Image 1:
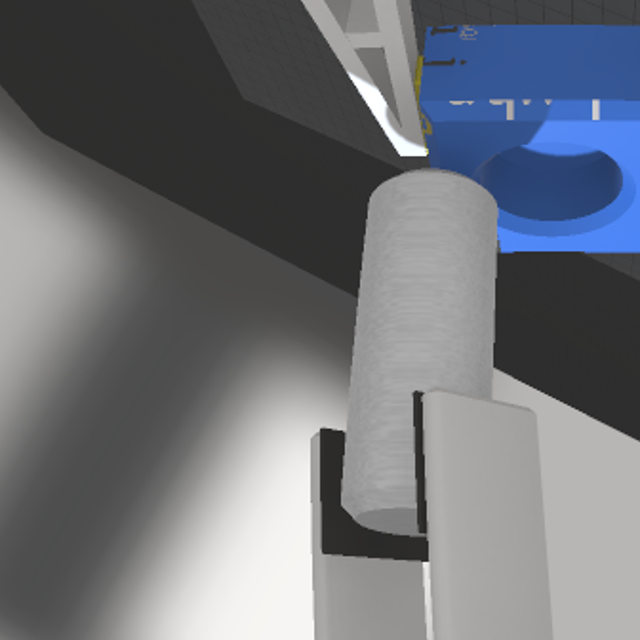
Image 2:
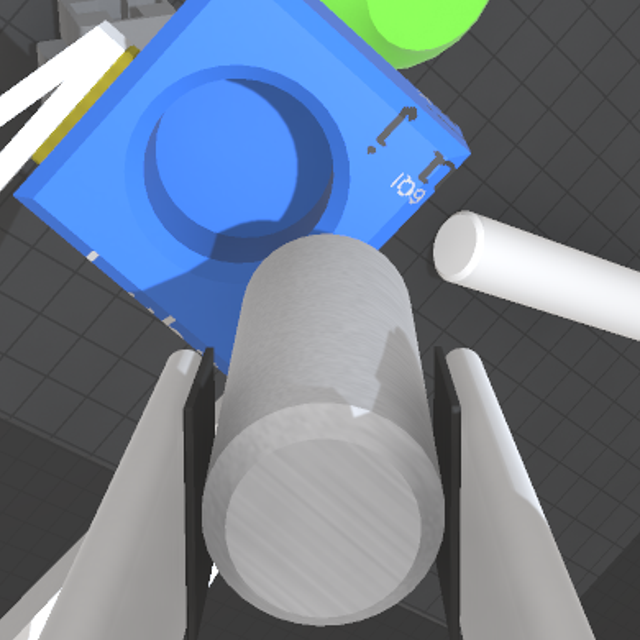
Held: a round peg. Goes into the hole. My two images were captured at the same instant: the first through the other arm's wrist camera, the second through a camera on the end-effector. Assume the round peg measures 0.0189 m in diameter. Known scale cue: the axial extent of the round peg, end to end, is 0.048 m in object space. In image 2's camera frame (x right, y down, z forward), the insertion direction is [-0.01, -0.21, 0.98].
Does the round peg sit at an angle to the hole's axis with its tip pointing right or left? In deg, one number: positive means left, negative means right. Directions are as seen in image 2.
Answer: 0

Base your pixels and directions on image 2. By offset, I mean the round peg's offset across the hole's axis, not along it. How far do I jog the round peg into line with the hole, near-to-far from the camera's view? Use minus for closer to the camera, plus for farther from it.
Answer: -13.0 mm
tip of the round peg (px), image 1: (434, 197)
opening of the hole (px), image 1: (551, 192)
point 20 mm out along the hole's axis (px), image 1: (552, 310)
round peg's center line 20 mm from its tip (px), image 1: (425, 320)
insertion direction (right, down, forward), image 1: [0.00, -0.91, 0.42]
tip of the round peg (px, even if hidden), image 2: (326, 309)
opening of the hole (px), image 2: (237, 176)
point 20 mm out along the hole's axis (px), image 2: (221, 226)
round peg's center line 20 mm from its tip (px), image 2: (325, 380)
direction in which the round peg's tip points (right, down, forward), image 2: [-0.01, -0.21, 0.98]
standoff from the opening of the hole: 3.4 mm
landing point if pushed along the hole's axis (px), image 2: (326, 298)
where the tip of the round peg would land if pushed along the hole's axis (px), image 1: (435, 178)
